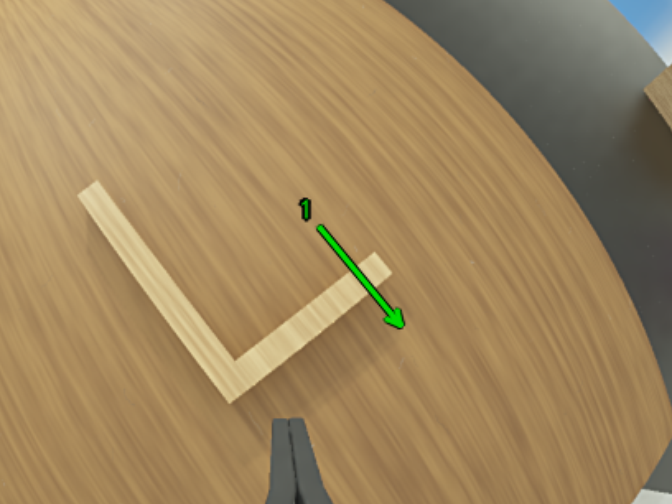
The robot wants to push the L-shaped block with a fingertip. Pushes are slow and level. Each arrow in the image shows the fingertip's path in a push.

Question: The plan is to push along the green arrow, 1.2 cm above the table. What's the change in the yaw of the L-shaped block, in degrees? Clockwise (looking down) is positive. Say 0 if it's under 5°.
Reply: 27

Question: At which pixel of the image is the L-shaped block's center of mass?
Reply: [217, 296]

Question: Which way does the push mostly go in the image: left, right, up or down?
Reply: down
